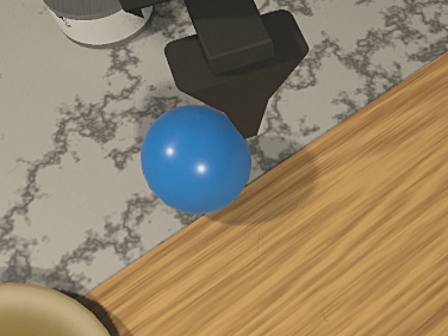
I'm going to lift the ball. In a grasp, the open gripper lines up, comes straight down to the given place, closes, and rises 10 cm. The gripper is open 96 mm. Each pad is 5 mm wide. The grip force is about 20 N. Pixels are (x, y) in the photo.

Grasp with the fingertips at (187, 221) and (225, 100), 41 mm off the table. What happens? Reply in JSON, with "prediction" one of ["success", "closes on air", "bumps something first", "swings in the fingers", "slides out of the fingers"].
{"prediction": "success"}
